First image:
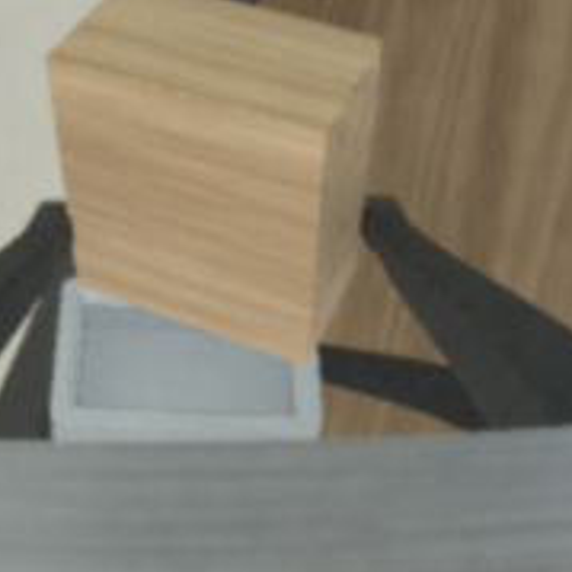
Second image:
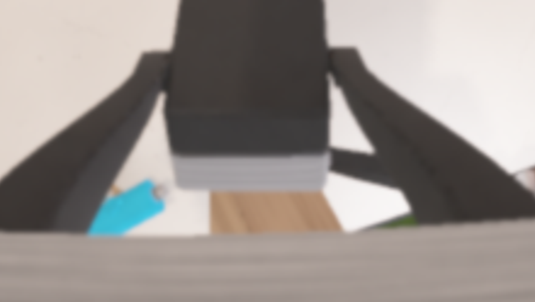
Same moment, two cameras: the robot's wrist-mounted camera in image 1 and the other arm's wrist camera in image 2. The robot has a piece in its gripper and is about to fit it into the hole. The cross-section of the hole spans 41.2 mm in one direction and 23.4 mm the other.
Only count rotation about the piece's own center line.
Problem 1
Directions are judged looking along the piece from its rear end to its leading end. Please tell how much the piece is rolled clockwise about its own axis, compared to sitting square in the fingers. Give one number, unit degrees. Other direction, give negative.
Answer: 26
